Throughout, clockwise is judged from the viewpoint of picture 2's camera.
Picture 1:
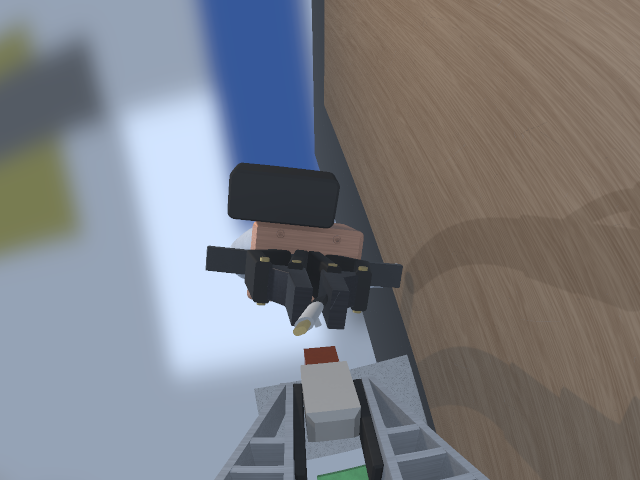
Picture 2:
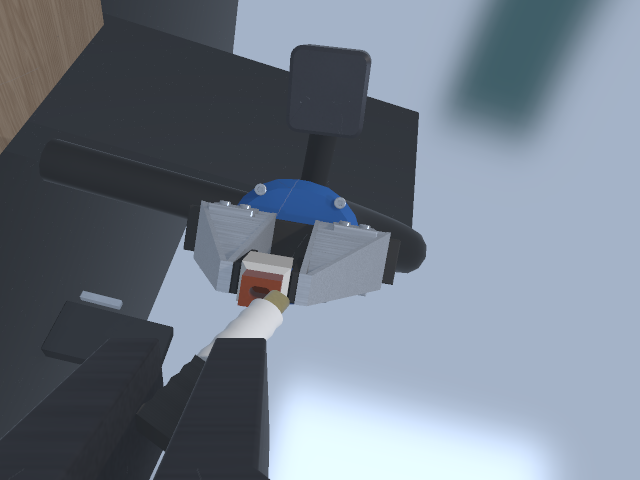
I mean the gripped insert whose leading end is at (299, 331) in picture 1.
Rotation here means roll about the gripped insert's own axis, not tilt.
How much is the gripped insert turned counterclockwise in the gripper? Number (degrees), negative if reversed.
-31
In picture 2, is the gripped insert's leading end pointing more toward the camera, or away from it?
away
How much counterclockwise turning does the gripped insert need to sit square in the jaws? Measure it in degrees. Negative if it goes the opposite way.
+31
